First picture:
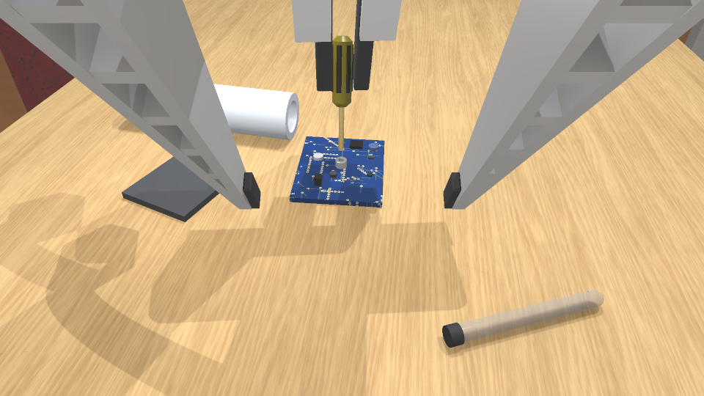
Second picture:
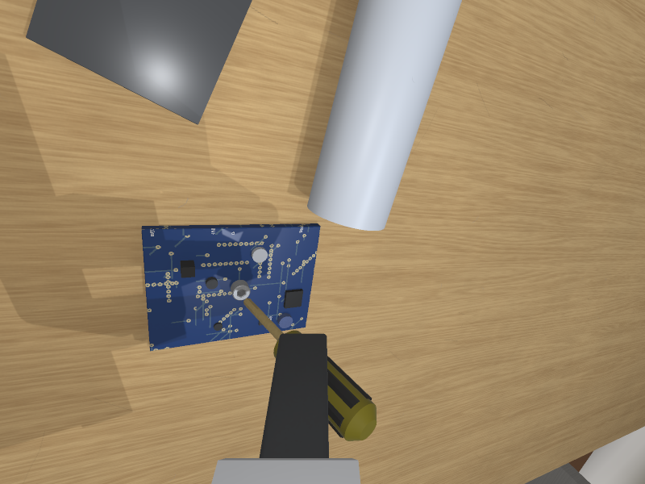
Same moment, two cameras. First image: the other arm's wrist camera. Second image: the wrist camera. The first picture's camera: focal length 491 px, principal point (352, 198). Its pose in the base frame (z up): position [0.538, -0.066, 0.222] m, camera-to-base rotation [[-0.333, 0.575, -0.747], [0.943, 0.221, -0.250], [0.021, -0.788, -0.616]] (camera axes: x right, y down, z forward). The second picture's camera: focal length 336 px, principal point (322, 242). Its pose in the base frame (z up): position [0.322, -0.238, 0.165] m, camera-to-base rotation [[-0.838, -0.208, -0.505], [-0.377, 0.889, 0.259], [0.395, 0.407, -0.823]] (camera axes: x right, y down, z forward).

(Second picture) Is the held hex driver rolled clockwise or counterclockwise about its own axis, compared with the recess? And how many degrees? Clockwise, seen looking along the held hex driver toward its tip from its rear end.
Can't tell exactly from this view: somewhere between 14 deg clockwise and 22 deg counterclockwise. I'd look again from closer, or from another side.
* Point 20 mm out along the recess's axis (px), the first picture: (341, 134)
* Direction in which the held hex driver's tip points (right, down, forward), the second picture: [-0.62, -0.37, 0.69]
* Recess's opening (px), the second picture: (241, 293)
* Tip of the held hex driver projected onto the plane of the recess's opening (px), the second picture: (243, 292)
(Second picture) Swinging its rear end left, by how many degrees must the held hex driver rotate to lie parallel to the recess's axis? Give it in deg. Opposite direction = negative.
14
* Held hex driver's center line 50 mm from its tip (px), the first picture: (342, 76)
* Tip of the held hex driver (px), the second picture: (246, 301)
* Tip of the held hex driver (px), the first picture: (341, 150)
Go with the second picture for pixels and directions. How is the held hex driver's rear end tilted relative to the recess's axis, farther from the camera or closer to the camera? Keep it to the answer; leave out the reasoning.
Farther
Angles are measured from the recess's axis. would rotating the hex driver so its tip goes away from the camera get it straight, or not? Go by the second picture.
yes
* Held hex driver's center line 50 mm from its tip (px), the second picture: (315, 374)
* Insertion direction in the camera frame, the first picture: [-0.02, 0.79, 0.62]
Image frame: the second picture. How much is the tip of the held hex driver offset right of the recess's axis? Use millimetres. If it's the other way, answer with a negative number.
0.8
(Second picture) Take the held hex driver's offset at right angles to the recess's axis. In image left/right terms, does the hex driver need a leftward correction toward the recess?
Yes
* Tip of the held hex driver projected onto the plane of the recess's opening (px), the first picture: (340, 158)
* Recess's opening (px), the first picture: (341, 159)
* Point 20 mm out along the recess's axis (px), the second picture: (251, 319)
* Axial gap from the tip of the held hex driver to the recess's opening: 6.8 mm
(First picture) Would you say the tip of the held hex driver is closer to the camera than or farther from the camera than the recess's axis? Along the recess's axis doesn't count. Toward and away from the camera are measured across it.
Farther
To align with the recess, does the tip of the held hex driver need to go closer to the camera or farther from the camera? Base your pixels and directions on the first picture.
Closer
